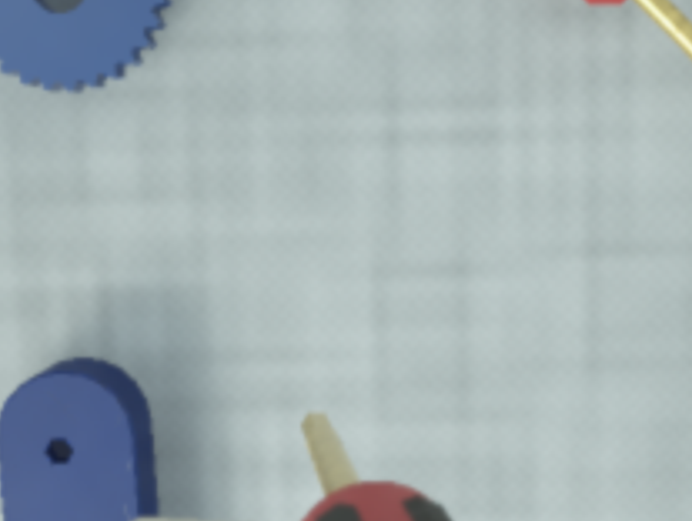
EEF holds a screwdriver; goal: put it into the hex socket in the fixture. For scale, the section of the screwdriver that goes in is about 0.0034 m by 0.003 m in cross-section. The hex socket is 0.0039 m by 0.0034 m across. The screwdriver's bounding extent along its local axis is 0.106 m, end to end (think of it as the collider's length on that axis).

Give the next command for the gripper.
Swing the screwdriver's back end 8° left, pivoting on its tip. Roll it 6° counterclockwise, as seen from its back end. Move the screwdriver 39 mm left and 13 mm down in the image. Then guide it straight in.
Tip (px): (316, 425)
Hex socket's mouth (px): (59, 451)
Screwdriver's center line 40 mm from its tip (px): (347, 500)
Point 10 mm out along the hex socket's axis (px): (43, 465)
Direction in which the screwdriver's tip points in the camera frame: [-0.09, -0.19, 0.98]
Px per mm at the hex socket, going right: 7.2
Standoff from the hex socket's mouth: 54 mm
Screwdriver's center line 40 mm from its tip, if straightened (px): (283, 504)
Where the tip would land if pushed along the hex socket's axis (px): (342, 360)
